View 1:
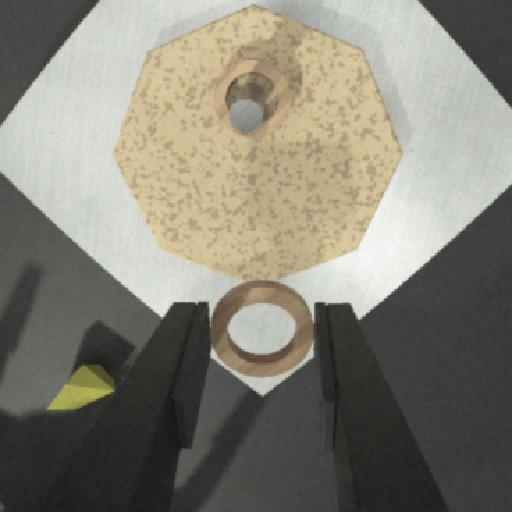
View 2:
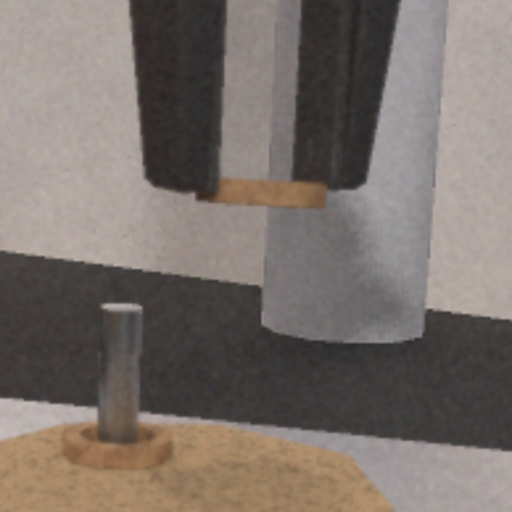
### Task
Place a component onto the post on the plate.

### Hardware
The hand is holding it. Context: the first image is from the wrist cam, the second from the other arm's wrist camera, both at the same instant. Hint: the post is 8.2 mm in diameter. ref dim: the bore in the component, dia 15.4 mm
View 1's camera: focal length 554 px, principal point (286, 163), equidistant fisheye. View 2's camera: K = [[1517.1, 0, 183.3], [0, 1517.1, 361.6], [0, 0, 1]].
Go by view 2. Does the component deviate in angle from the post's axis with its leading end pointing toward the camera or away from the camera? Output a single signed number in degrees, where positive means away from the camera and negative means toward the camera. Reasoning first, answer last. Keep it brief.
If it were straight, the component would be seen about 84° from end-on
It's seen about 89° from end-on
Its back end leans 89 - 84 = 5° away from the camera, so its leading end points toward the camera
So: -5
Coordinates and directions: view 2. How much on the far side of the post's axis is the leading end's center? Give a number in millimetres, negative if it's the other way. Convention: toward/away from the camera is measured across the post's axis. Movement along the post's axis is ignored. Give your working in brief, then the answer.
Leading end at (259, 205), post at (121, 306)
Gap along the axis ≈ 25.1 mm
Pushed straight on, it lands at (253, 347)
Its miss has a component of 34.9 px toward the camera
Scale that way ≈ 1.01 px/mm
Offset = 34.9 / 1.01 = 34.6 mm
So: -34.6
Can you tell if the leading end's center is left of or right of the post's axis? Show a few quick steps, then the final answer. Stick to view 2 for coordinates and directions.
Leading end at (259, 205), post at (121, 306)
Gap along the axis ≈ 25.1 mm
Pushed straight on, it lands at (253, 347)
Its miss has a component of 132.6 px right
Scale that way ≈ 5.32 px/mm
Offset = 132.6 / 5.32 = 24.9 mm
So: right
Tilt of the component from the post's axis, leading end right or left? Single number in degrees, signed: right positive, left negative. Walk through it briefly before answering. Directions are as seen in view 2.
Leading end at (259, 205)
10 mm back along its center line: (263, 147)
If it were straight, that would be at (262, 147)
The difference has a component of 1.3 px right
At about 5.8 px/mm, that's 1.3 / 5.8 = 0.2 mm
Its back end leans asin(0.2 / 10) = 1° that way, so its leading end points left
So: -1
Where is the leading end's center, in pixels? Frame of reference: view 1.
(261, 325)
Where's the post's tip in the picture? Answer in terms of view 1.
(245, 115)
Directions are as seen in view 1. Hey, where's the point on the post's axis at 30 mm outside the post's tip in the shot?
(234, 145)
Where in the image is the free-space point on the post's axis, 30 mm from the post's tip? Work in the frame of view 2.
(126, 155)
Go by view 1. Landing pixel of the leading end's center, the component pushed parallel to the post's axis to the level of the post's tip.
(265, 274)
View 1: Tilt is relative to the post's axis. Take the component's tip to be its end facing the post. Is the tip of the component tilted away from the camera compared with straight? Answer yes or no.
yes
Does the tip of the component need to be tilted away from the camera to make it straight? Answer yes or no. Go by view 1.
no
